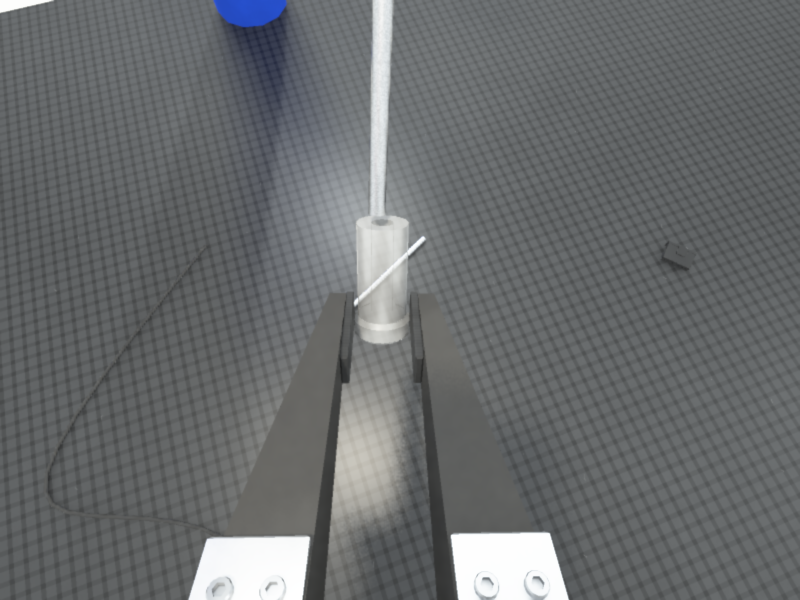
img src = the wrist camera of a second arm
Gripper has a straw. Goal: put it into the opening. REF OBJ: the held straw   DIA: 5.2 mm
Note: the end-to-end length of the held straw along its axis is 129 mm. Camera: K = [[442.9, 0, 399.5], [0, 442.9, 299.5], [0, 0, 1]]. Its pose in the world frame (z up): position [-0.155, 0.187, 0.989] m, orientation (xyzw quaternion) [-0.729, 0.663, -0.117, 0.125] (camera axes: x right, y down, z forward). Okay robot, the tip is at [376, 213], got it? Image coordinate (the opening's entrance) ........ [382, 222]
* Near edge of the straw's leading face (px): [376, 216]
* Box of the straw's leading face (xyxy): [368, 211, 385, 216]
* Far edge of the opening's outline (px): [382, 219]
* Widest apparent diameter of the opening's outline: 23 px
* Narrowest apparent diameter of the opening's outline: 7 px
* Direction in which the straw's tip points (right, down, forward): [-0.05, 0.88, 0.47]
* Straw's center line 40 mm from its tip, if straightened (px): [376, 63]
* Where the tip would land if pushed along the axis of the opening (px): [376, 221]
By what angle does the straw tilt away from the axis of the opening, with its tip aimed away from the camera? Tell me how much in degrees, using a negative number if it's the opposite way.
1
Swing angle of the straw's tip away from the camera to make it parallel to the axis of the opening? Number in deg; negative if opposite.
-1
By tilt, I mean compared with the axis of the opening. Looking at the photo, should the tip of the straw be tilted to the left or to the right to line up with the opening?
To the right.
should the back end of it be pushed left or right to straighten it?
left
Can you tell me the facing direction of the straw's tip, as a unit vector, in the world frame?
[-0.67, -0.01, -0.74]
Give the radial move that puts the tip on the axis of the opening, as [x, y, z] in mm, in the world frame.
[-0.2, -1.8, 0.3]
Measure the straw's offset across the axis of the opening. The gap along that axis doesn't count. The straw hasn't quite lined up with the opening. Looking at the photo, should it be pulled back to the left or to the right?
It should be pulled back to the right.
